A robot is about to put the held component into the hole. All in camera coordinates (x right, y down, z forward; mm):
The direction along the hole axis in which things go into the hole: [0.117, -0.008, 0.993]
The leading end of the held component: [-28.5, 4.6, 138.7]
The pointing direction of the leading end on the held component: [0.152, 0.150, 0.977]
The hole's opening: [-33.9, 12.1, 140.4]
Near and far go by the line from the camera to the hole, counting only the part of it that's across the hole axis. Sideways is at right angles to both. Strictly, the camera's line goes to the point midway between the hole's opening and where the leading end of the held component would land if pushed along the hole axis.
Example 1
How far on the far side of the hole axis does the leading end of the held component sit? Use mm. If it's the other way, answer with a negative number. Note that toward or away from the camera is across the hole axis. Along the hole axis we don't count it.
-6.9
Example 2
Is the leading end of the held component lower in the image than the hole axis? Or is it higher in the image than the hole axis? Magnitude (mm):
higher, 6.3 mm
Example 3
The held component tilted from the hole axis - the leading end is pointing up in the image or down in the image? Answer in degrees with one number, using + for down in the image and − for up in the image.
9
